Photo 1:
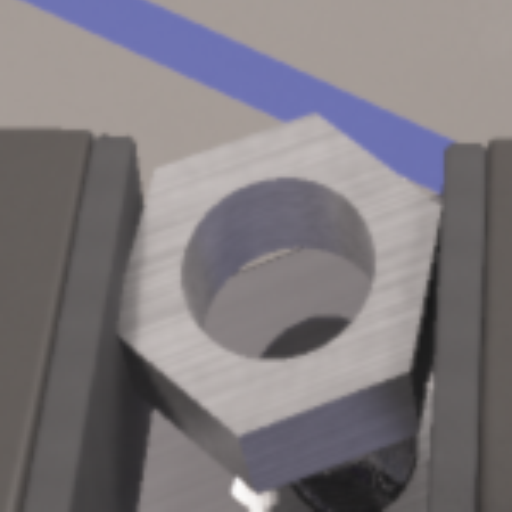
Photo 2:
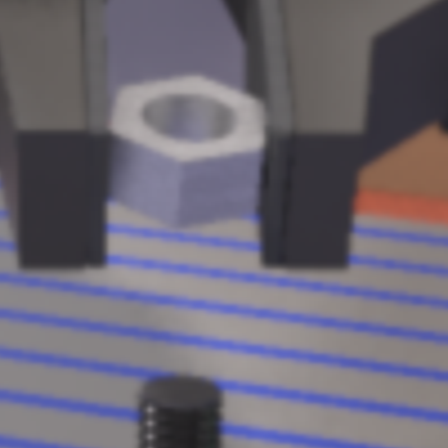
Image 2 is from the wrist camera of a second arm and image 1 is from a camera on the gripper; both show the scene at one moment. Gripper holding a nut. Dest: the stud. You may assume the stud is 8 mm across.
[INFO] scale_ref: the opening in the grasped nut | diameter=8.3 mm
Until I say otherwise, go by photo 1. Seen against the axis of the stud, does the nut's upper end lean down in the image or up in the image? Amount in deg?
up, 15 degrees
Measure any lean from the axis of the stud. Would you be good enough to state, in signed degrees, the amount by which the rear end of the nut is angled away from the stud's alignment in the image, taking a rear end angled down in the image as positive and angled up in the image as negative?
-15°
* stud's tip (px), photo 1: (323, 392)
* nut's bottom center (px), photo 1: (294, 334)
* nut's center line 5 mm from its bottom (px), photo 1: (282, 285)
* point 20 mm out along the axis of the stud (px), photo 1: (292, 329)
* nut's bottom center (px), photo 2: (184, 186)
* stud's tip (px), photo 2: (180, 388)
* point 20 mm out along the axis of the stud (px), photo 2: (184, 170)
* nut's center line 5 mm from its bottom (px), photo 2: (188, 136)
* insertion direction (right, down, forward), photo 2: [-0.03, 0.91, 0.42]
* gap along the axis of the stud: 18.6 mm
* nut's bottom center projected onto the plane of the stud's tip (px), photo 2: (180, 388)
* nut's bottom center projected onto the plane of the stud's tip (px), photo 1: (323, 392)
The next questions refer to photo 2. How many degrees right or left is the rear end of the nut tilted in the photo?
3° right.
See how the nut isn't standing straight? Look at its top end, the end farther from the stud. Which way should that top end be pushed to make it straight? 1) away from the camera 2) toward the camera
1
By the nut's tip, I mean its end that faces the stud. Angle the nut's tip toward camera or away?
toward
